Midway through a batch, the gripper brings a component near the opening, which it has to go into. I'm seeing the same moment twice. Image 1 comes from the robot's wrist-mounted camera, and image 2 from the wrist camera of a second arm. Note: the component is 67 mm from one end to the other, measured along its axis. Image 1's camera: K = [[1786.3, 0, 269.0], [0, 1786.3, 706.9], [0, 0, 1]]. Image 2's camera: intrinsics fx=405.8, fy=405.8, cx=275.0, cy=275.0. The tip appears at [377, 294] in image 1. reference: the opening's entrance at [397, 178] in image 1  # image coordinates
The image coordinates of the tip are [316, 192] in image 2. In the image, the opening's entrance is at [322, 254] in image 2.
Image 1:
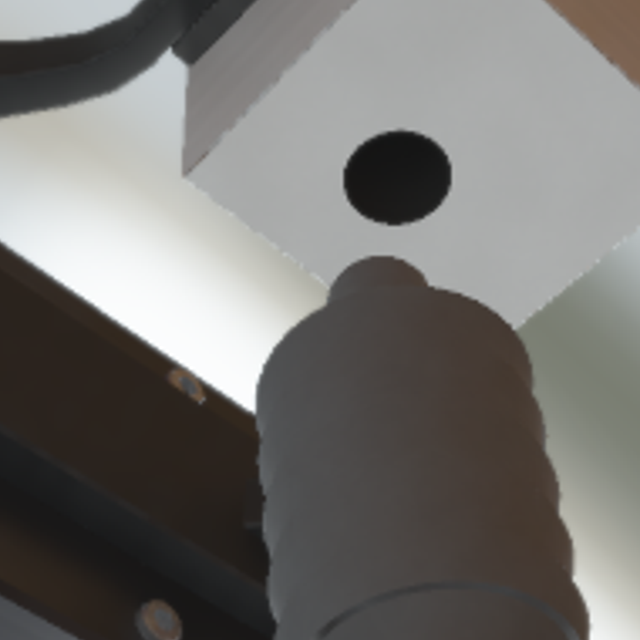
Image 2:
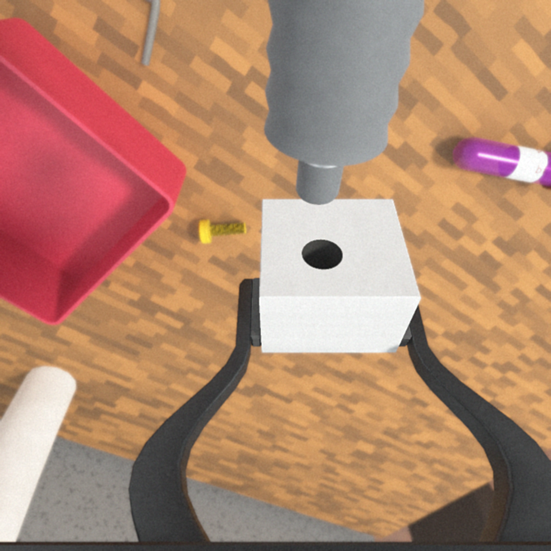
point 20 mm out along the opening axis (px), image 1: [410, 343]
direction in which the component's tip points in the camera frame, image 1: [-0.05, -0.77, 0.64]
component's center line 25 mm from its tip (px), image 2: [340, 30]
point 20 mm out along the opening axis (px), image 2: [332, 171]
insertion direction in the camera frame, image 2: [0.00, 0.64, 0.77]
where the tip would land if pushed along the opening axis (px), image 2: [310, 256]
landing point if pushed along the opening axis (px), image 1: [369, 165]

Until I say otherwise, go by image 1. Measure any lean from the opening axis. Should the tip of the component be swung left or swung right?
It should be swung right.

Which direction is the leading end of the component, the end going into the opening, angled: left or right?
left

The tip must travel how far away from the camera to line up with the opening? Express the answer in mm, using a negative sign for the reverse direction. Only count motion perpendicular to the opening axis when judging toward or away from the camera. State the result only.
1

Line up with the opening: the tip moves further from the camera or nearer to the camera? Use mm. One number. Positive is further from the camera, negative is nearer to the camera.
1

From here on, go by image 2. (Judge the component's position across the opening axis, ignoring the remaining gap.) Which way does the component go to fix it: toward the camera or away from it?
Away from the camera, 1 mm.

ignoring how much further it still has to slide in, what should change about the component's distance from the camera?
make it farther
